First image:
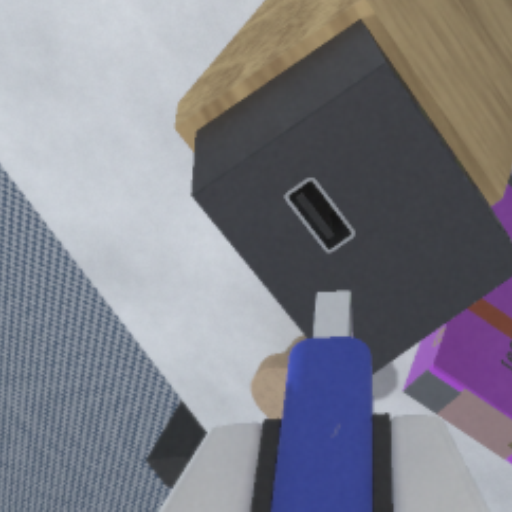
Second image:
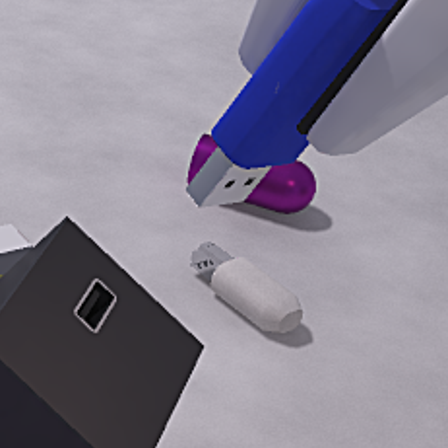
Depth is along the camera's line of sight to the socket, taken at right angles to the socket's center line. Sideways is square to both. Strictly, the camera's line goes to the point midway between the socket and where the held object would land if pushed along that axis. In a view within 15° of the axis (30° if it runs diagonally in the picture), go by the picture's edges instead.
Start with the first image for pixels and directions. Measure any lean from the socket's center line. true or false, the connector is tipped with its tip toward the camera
true
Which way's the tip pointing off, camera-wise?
Toward the camera.
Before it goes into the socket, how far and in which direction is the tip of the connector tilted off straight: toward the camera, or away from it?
4.2° toward the camera
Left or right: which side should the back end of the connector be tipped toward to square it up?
Right
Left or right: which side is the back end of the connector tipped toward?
Left
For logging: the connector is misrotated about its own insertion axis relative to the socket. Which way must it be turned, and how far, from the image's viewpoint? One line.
counterclockwise 31.3 degrees
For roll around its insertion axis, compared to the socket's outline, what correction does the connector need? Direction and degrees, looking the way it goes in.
Counterclockwise 31.3°
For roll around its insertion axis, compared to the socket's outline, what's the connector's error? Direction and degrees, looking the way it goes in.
Clockwise 31.3°
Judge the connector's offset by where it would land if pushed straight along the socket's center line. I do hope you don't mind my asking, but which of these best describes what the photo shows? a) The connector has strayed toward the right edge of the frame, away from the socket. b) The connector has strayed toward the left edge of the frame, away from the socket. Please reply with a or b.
b
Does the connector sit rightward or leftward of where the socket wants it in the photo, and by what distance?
Leftward, 1 mm
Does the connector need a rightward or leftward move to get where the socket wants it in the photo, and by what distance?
Rightward, 1 mm
